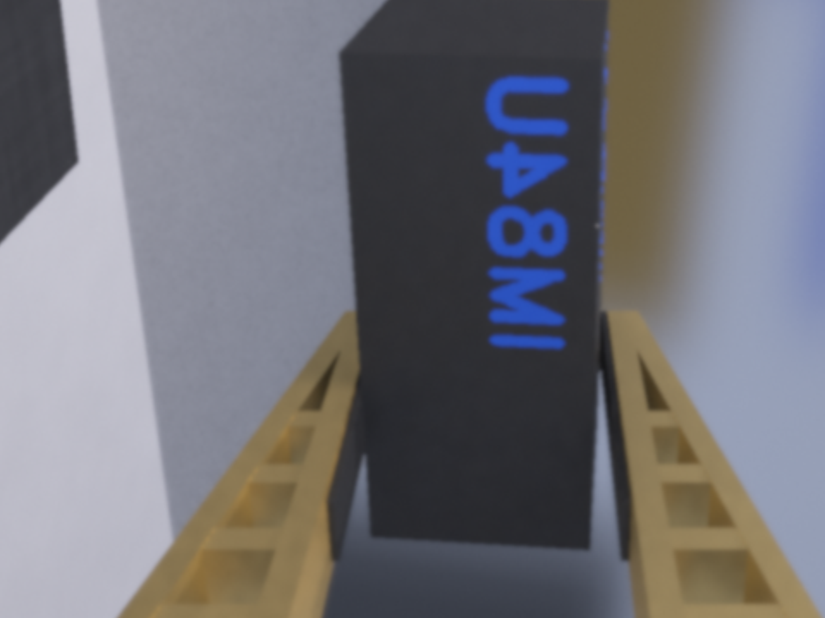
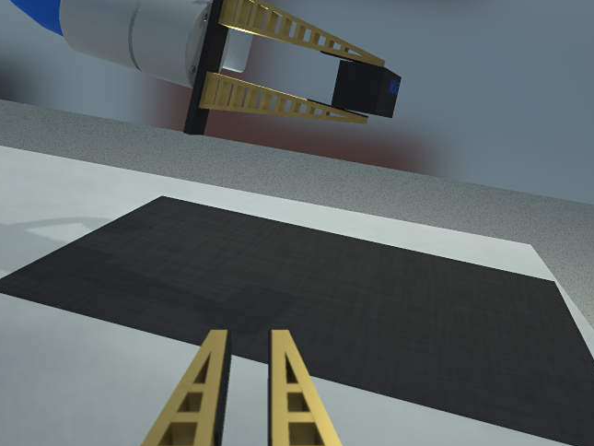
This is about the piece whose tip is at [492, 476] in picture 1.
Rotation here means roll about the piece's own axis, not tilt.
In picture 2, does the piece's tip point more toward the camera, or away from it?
Toward
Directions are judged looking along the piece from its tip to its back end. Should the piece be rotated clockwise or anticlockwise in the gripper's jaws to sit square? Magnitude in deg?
5° clockwise
